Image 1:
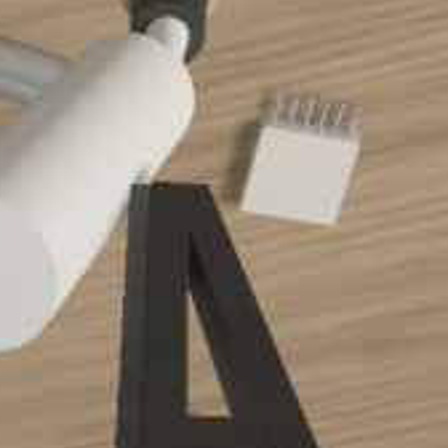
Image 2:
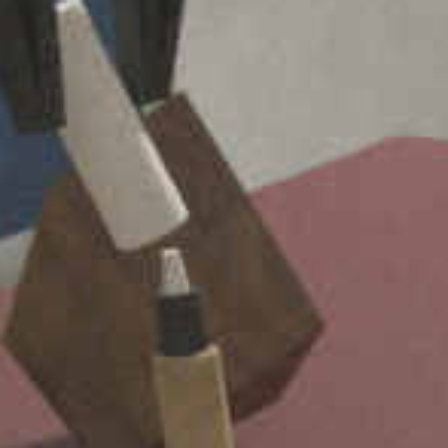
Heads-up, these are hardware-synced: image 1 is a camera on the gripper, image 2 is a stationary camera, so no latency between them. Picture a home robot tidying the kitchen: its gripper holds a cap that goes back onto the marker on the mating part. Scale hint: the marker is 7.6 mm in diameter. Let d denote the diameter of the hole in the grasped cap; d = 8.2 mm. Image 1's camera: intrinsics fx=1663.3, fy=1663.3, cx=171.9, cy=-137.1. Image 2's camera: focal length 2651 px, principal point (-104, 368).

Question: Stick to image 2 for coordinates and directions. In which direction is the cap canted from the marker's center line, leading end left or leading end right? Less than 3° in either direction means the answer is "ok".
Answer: right
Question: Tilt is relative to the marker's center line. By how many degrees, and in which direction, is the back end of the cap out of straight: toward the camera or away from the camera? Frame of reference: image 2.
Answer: 2.0°, toward the camera
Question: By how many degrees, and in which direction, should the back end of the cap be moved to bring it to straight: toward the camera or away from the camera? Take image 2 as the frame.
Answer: 2.0°, away from the camera
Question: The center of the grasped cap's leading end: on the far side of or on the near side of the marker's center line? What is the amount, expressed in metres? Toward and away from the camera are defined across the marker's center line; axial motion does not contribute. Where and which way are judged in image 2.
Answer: near side, 0.0021 m
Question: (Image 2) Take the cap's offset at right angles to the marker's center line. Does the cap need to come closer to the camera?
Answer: No.
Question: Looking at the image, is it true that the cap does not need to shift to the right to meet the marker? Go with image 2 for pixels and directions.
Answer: No
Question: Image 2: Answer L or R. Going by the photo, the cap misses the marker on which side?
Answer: L
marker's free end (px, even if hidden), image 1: (166, 69)
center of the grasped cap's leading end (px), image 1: (132, 93)
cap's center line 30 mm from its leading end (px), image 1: (4, 242)
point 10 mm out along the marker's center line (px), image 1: (164, 131)
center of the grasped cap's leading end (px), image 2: (153, 232)
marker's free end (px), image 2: (170, 252)
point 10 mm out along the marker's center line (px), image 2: (160, 184)
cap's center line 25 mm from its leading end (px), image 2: (74, 78)
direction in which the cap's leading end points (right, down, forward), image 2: [0.47, 0.86, 0.21]
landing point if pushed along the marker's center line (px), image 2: (157, 256)
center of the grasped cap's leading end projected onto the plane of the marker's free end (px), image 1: (133, 71)
